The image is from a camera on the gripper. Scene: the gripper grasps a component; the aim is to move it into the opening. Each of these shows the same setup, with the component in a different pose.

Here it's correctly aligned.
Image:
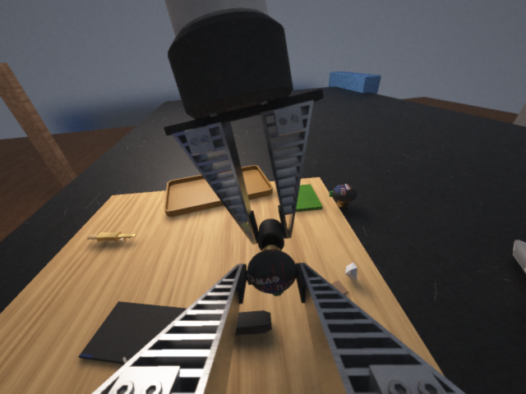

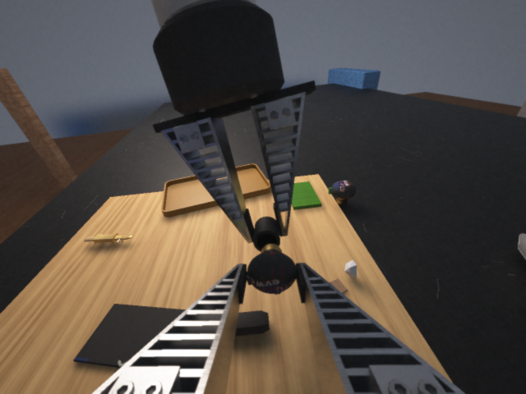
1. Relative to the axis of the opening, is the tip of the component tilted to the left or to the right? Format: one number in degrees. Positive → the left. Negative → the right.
0
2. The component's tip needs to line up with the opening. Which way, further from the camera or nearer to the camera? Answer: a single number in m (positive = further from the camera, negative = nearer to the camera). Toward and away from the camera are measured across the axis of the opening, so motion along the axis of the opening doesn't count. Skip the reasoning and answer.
-0.002
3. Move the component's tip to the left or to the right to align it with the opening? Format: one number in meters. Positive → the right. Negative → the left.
-0.004
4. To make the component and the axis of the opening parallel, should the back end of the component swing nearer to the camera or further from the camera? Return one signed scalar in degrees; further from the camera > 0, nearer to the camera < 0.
-7
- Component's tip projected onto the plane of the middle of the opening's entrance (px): (271, 244)
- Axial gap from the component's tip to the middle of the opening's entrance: 0.008 m

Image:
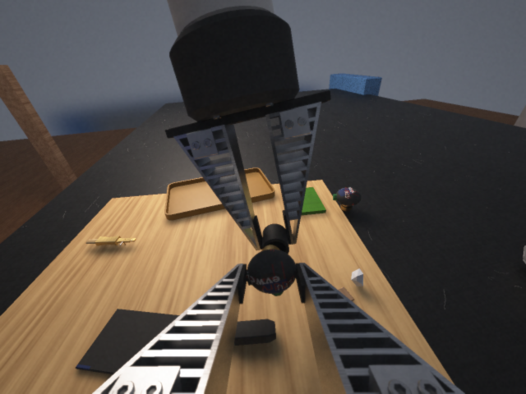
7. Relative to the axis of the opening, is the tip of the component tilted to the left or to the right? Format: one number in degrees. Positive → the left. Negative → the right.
2
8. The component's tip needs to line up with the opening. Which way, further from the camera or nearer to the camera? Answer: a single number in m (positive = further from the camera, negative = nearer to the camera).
0.001
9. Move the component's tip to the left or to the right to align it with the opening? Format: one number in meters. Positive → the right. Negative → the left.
0.004
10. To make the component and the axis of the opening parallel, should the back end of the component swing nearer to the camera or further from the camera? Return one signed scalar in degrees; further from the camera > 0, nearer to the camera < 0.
0
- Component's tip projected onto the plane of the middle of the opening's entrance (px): (270, 249)
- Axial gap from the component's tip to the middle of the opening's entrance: 0.003 m

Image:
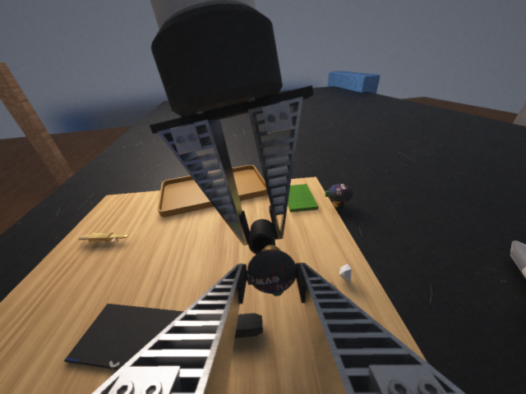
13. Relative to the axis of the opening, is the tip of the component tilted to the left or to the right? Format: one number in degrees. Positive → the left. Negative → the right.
0
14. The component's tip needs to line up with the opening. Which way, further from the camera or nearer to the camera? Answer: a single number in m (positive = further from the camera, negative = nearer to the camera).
-0.002
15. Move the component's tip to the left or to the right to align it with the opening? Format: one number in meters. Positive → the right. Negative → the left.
-0.008
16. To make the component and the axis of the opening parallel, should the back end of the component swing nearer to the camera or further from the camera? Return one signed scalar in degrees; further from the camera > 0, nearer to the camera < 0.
0
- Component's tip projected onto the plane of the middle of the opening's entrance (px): (271, 247)
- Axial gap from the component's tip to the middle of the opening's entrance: 0.006 m

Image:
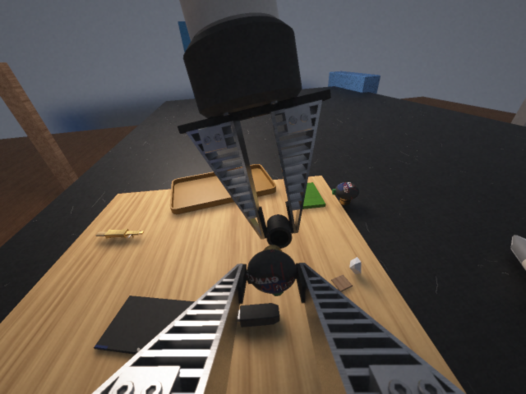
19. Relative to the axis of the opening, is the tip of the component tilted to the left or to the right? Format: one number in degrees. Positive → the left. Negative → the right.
-3
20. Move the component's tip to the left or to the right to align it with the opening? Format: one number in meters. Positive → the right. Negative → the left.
0.006
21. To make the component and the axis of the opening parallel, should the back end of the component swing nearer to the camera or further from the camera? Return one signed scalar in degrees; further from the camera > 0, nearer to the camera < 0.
0
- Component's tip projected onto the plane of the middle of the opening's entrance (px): (272, 238)
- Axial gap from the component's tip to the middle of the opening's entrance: 0.018 m

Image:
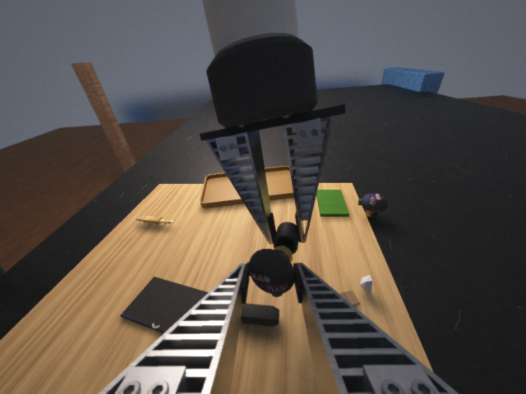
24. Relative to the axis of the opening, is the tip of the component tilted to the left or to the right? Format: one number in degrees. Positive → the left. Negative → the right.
-17
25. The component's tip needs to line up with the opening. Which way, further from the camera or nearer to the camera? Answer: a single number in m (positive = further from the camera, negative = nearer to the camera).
0.010
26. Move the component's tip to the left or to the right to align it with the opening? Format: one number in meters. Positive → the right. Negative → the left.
0.000
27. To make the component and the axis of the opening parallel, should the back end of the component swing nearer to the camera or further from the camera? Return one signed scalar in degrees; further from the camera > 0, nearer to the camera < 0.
-4
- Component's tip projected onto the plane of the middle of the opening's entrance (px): (287, 237)
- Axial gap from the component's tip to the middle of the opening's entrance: 0.022 m

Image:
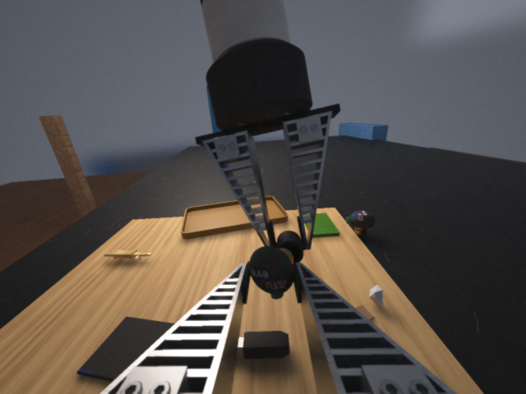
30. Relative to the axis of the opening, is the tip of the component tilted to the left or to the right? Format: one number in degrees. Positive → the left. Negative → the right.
-30
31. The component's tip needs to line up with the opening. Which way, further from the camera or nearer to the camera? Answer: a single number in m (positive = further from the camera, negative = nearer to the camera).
0.001
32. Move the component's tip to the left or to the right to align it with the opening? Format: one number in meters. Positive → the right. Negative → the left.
0.003
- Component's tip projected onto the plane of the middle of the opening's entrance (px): (285, 253)
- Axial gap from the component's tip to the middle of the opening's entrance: 0.005 m
